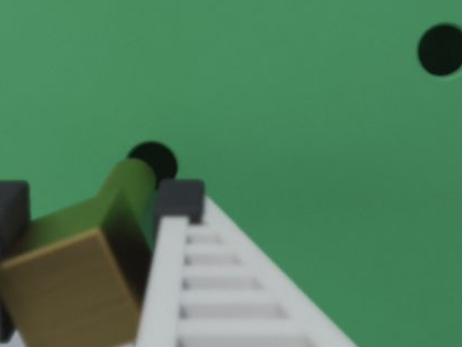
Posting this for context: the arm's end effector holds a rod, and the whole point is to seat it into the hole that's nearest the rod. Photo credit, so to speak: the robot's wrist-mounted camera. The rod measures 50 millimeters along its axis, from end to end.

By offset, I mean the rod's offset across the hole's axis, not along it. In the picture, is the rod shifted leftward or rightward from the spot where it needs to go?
It's shifted leftward.

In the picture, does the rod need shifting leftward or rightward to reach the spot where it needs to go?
It needs shifting rightward.

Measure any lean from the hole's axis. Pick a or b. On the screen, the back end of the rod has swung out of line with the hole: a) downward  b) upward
a

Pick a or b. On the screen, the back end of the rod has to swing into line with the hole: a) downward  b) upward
b

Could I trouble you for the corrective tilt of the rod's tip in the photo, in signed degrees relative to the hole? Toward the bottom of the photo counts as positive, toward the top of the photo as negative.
+4°

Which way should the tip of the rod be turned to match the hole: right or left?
Left

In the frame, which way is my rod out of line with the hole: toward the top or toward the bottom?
bottom
